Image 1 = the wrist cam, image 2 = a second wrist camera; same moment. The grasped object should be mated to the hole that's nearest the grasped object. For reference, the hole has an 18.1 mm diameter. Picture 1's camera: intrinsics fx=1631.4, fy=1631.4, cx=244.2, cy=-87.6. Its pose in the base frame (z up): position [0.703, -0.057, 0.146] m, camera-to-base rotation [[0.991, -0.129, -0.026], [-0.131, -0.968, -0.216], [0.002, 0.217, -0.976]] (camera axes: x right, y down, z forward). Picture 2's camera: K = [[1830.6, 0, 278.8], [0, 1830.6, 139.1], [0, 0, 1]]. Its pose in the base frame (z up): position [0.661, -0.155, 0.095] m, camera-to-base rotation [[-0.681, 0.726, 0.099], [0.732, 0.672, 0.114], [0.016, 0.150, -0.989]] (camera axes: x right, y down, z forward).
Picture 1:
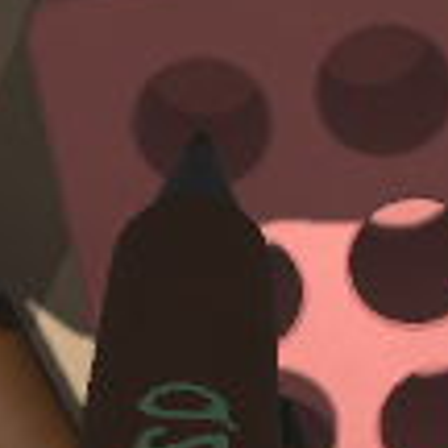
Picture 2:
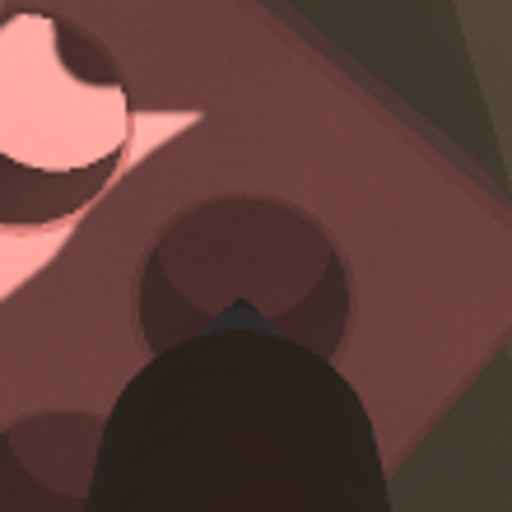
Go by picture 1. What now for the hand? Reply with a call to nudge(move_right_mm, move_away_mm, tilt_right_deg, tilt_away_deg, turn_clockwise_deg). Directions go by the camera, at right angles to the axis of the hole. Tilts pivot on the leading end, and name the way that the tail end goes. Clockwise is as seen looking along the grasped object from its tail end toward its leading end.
nudge(0.0, -0.4, 0, 0, 0)
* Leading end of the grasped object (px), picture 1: [201, 136]
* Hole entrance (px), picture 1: [201, 126]
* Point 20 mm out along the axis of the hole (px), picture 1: [198, 183]
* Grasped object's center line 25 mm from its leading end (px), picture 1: [195, 212]
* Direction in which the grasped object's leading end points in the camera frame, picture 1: [0.00, -0.22, 0.98]
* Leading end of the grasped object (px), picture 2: [241, 308]
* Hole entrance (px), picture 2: [243, 304]
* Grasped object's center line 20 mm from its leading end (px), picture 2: [240, 374]
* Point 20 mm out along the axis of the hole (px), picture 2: [242, 368]
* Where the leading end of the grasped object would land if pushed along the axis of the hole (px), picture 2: [241, 300]
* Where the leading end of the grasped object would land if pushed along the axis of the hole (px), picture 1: [201, 129]

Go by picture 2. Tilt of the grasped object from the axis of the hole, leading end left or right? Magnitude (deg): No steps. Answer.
0°

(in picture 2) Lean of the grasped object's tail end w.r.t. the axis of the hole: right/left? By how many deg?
0°
